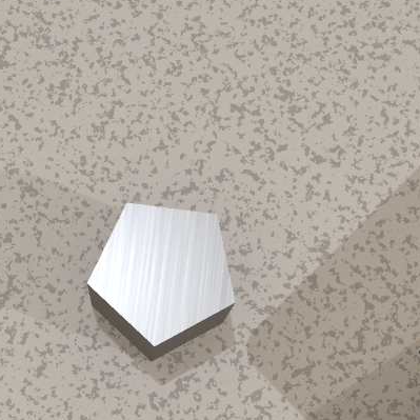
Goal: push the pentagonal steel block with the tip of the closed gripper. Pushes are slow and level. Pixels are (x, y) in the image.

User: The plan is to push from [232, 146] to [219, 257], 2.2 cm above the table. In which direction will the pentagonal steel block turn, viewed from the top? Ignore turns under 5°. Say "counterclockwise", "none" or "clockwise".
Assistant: clockwise

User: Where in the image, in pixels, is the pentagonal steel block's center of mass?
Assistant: [162, 281]
